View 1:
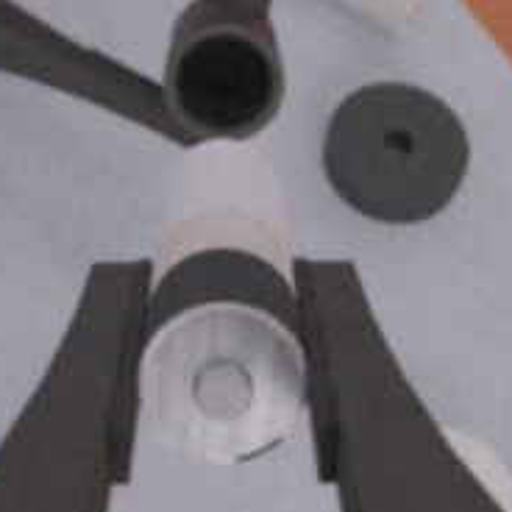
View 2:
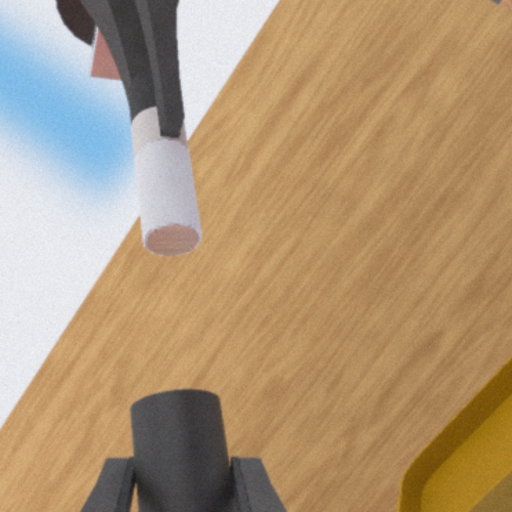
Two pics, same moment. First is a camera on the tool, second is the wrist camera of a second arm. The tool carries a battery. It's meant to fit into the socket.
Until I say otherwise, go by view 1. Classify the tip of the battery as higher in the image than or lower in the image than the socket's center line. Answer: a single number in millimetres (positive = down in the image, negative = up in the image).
4.0

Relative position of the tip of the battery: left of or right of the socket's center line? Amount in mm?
0.3 mm left
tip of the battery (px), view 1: (222,194)
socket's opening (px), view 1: (224,84)
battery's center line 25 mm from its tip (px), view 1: (222,272)
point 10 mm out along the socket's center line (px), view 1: (224,99)
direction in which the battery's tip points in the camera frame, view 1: [-0.01, -0.16, 0.99]
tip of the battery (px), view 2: (172,241)
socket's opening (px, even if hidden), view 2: (175,405)
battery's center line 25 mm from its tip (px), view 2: (162,161)
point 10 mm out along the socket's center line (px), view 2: (170,362)
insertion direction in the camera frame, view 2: [0.11, 0.89, -0.44]
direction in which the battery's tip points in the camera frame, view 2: [0.11, 0.89, -0.44]
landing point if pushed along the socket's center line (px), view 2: (193,404)
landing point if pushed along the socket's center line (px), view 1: (221,109)

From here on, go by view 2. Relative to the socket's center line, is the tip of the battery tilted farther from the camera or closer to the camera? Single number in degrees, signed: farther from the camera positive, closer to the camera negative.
0
